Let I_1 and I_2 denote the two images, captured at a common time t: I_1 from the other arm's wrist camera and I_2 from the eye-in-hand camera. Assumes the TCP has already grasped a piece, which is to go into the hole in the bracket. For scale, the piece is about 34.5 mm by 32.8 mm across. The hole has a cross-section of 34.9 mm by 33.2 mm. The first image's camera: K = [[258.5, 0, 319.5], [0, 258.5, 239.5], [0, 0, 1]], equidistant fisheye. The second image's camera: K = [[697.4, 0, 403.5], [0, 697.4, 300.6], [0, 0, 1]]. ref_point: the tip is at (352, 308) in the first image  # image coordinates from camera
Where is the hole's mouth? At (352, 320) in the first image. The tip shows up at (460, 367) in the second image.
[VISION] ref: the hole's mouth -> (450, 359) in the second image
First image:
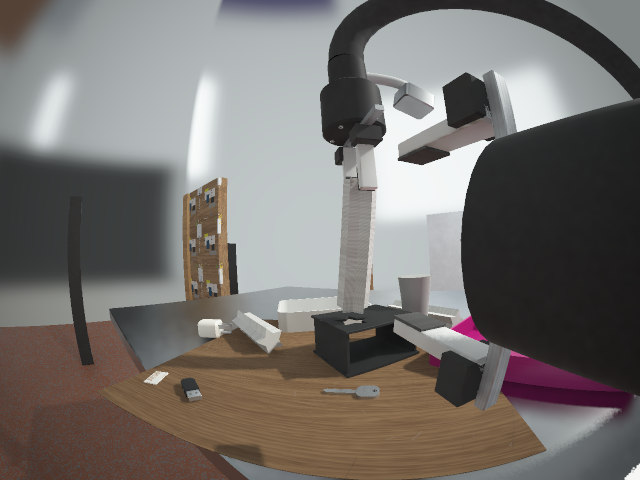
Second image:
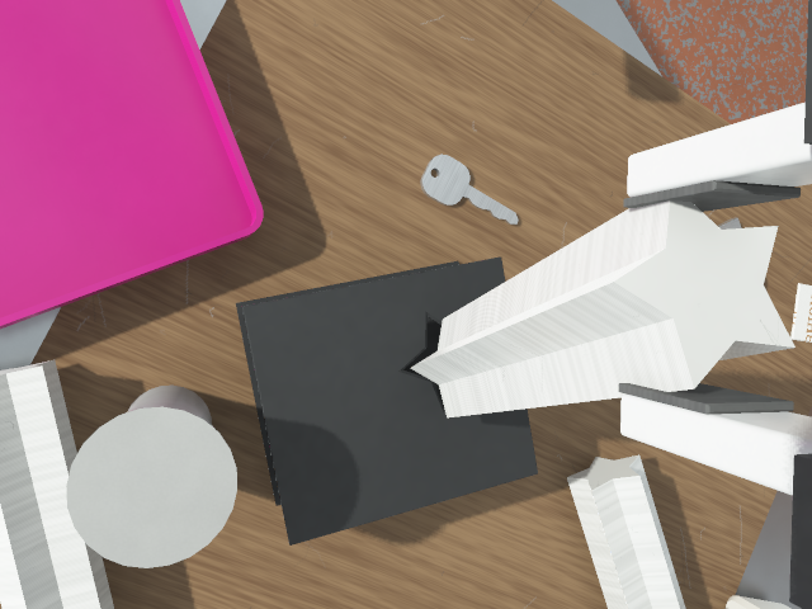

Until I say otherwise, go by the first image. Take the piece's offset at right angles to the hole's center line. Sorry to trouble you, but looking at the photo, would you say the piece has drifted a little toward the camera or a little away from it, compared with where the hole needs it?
away

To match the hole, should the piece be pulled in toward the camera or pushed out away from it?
Pulled in

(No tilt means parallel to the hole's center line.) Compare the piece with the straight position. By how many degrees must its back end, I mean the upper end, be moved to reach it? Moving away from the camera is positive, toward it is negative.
+11°

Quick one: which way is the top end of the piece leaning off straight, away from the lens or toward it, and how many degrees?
Toward the lens, 11°

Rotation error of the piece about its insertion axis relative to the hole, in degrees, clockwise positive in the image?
+12

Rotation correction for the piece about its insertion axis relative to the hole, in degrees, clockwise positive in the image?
-12

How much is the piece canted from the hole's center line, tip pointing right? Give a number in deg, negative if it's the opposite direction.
-7

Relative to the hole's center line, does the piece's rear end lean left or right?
Right
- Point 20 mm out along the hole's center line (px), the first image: (351, 302)
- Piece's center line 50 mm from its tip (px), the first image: (356, 263)
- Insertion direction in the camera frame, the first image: [0.05, 1.00, -0.06]
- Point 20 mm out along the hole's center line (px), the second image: (471, 365)
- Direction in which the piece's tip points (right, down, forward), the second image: [-0.23, 0.19, 0.95]
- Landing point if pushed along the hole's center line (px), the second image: (447, 363)
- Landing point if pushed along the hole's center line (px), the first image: (352, 319)

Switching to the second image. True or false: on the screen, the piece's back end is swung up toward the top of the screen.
True

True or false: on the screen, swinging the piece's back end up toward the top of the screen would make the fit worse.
True
